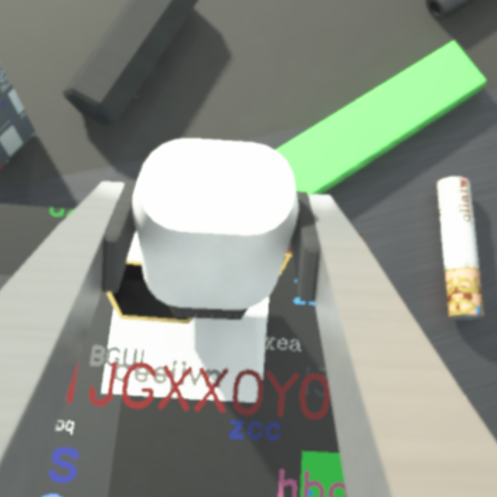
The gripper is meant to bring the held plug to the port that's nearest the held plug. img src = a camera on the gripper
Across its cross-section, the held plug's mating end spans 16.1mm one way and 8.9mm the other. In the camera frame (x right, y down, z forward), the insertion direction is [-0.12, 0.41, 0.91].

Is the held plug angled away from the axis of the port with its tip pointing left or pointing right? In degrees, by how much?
0 degrees
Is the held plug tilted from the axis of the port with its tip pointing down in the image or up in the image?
Down
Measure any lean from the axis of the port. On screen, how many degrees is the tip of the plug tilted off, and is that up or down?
5°, down
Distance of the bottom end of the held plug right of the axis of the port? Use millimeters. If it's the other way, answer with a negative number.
9
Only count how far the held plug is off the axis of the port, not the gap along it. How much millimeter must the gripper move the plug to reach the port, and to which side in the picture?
9 mm to the left
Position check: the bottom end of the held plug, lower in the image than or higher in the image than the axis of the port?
Lower
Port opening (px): (158,291)
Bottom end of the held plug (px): (209,293)
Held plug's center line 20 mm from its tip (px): (212,259)
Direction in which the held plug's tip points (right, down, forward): [-0.13, 0.48, 0.87]
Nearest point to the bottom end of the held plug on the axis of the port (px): (156,286)
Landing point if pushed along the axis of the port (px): (209,297)
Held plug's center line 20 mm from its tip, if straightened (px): (211,270)
